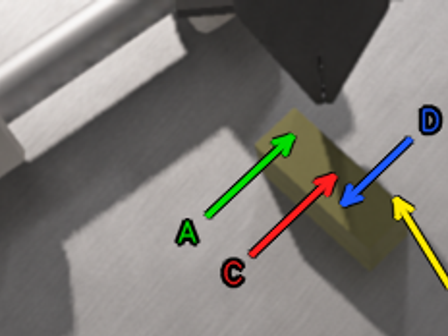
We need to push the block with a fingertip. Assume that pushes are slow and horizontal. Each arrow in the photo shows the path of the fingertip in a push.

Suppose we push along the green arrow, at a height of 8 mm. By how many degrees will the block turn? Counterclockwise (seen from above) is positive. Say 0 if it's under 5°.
-35
